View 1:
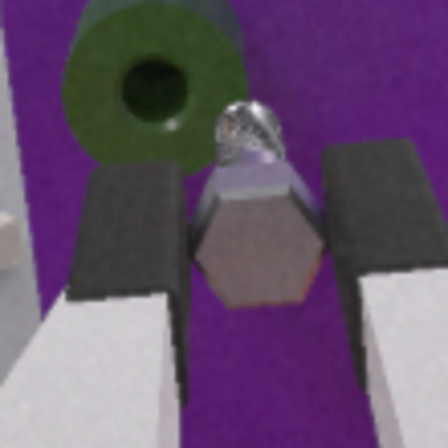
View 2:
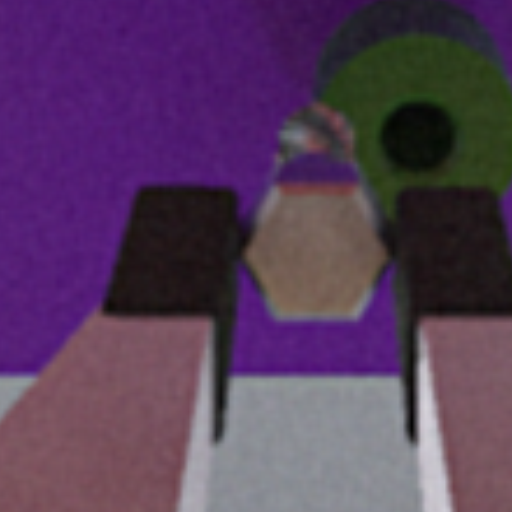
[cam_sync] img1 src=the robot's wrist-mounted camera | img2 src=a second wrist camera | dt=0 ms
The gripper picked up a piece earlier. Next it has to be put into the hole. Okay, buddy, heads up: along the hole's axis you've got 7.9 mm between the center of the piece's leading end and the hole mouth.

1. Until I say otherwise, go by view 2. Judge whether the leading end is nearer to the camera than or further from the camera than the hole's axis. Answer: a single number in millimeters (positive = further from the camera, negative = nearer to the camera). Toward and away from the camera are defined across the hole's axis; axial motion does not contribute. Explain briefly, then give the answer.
View 2: leading end at (316, 139), hole at (418, 139)
View 1: leading end at (248, 132), hole at (154, 93)
Let g be the gap along the axis, d the offset away from view 2's camera, and s the offset to the right in view 2
s ≈ -8.2 mm
In view 2 it looks -1.3 mm out along the axis: 0.27 g + 0.96 d + 0.09 s = -1.3
In view 1 it looks 2.7 mm out along the axis: 0.28 g - 0.92 d + 0.28 s = 2.7
Solving: g = 8.3 mm, d = -2.9 mm
Answer: -2.9
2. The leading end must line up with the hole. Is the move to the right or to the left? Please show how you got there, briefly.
Leading end at (316, 139), hole at (418, 139)
Gap along the axis ≈ 7.9 mm
Pushed straight in, it lands at (317, 113)
Its miss has a component of 98.8 px to the left
Scale that way ≈ 12.1 px/mm
Offset = 98.8 / 12.1 = 8.2 mm
Answer: Right
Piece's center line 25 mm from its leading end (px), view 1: (258, 234)
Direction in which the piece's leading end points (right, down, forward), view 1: [0.00, -0.28, 0.96]
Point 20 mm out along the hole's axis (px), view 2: (431, 212)
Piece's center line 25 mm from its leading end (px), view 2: (316, 240)
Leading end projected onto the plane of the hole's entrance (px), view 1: (245, 106)
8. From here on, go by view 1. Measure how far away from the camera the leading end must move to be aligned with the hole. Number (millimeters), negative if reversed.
-1.3
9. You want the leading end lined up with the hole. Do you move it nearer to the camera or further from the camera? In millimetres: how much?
Nearer, 1.3 mm
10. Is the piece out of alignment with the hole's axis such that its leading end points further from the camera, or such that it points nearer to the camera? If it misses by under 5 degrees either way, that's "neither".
neither
